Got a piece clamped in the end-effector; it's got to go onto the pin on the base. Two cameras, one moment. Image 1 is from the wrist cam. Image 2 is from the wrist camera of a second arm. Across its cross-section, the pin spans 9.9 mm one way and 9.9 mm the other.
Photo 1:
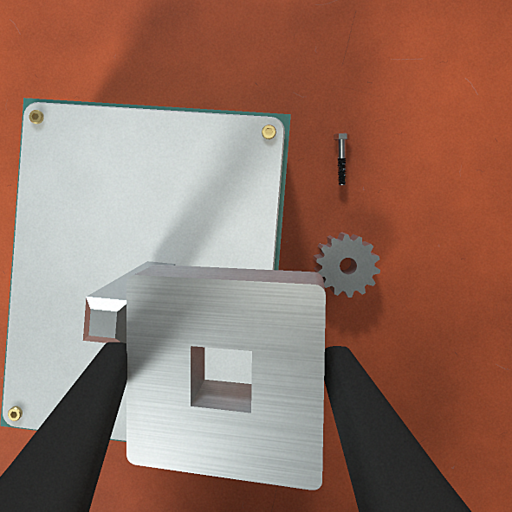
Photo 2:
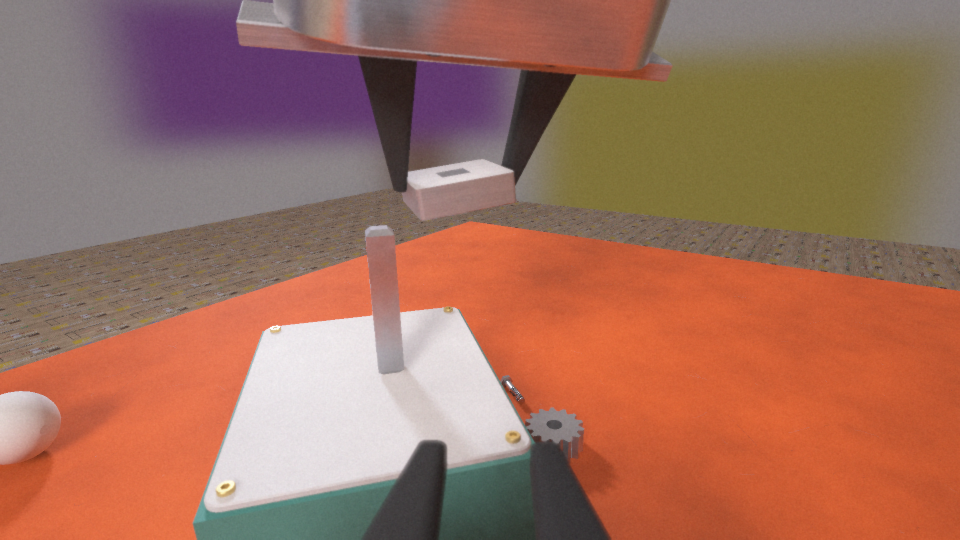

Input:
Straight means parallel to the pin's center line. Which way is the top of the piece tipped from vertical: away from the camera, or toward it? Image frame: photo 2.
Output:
toward
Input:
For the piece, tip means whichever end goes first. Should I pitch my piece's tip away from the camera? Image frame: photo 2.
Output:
No.
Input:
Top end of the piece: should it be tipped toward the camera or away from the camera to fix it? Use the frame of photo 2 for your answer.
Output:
away
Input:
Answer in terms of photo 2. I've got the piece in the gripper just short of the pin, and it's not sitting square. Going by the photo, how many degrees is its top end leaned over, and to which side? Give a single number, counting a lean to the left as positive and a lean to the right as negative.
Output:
6°
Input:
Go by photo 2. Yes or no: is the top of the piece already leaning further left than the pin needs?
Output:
yes
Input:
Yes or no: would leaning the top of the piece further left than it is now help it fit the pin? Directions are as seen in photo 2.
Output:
no
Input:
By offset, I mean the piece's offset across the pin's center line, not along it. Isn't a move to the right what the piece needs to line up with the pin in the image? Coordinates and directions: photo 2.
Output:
No
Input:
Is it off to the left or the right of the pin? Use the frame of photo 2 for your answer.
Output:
right
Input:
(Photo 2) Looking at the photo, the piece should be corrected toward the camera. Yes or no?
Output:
Yes
